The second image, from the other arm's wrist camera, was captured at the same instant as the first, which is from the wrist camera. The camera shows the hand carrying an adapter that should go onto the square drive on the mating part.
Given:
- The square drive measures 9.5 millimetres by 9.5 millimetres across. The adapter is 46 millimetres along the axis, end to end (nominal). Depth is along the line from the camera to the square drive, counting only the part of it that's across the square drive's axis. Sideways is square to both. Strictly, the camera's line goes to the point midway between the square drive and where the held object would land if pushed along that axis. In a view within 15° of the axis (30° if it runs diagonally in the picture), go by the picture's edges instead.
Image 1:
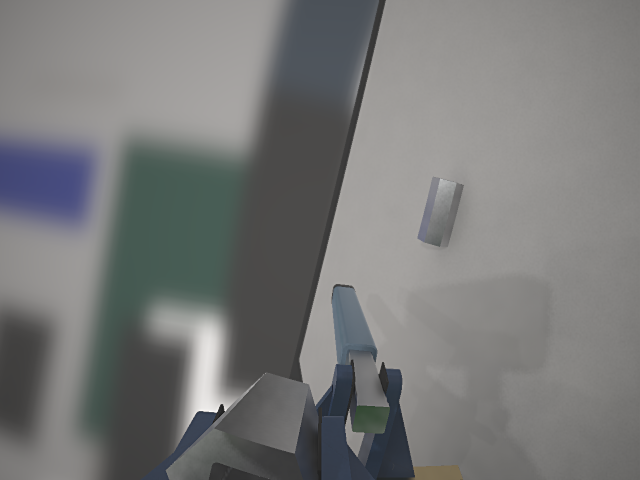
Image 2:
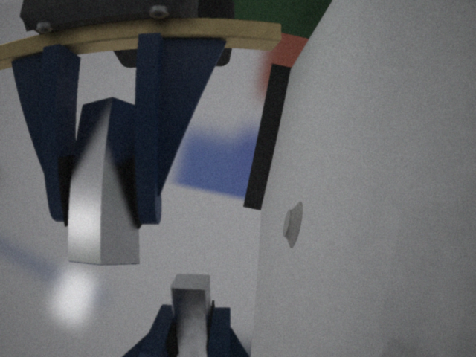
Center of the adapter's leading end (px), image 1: [278, 412]
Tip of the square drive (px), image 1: [370, 419]
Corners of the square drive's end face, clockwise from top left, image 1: [357, 405], [390, 407], [383, 433], [351, 431]
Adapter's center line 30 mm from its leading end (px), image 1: [258, 456]
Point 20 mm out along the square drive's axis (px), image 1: [380, 465]
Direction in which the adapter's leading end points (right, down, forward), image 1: [0.01, 0.19, 0.98]
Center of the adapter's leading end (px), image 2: [105, 261]
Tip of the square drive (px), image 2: [190, 281]
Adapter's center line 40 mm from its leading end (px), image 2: [112, 132]
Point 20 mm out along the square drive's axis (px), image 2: [187, 208]
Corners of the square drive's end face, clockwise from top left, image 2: [177, 273], [210, 274], [206, 289], [169, 287]
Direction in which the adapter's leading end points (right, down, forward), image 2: [0.04, 0.97, -0.22]
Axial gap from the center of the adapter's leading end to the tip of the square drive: 3 mm
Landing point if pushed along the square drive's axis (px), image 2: [107, 271]
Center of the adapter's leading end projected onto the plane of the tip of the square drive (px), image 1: [279, 406]
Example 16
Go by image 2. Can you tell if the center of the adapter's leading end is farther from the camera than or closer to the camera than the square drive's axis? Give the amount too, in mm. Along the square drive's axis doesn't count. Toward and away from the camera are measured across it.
Farther, 11 mm
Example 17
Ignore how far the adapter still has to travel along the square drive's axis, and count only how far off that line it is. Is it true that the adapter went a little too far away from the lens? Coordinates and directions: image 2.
Yes
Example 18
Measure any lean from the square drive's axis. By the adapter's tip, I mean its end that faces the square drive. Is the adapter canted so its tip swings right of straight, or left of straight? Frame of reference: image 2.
Left
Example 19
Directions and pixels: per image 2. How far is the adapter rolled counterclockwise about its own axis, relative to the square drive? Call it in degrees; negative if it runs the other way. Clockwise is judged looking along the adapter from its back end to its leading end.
-8
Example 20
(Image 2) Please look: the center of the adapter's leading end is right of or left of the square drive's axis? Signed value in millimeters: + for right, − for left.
-24
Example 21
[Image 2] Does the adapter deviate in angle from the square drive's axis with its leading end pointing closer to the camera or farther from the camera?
Closer
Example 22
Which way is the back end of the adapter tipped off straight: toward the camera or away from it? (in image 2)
The back end is tipped away from the camera.
